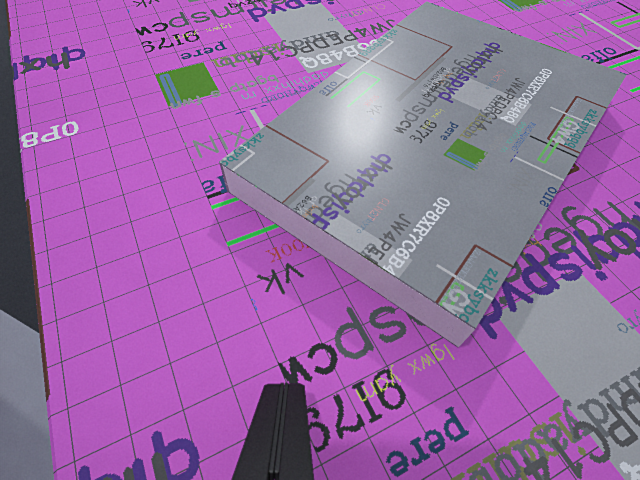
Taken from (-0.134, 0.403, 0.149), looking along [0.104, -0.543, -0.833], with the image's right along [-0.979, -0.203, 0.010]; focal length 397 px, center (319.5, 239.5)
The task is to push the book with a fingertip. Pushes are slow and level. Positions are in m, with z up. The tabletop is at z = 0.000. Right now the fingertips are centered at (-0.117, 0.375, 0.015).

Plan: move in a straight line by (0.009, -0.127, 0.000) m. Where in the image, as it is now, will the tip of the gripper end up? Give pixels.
(330, 126)

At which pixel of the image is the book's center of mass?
(438, 129)

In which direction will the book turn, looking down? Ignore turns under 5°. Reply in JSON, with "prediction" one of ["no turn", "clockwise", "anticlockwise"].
{"prediction": "clockwise"}

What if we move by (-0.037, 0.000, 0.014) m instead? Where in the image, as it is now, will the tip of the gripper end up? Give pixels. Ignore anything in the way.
(407, 404)
